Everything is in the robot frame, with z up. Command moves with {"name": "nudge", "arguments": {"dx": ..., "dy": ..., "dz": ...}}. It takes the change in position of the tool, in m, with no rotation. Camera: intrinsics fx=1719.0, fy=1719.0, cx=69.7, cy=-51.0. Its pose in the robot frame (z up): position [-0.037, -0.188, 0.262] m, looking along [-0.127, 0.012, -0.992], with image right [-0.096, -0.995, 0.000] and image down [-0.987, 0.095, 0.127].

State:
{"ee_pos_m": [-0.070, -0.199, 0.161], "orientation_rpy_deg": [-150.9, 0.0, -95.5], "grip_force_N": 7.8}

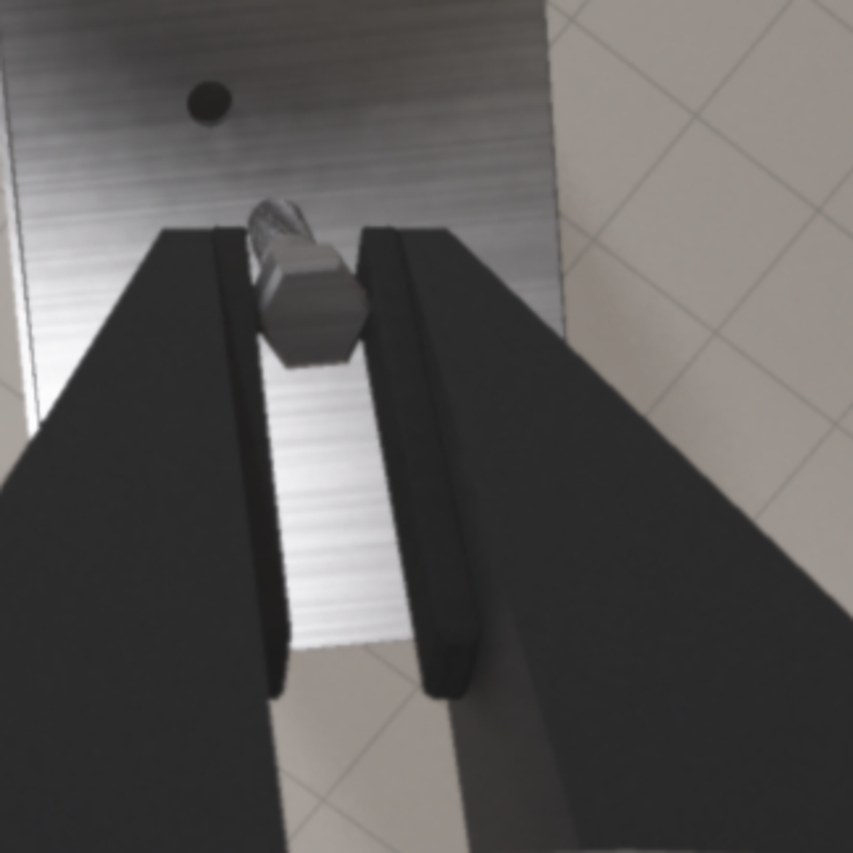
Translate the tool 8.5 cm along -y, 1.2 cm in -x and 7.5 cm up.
{"name": "nudge", "arguments": {"dx": -0.012, "dy": -0.085, "dz": 0.075}}
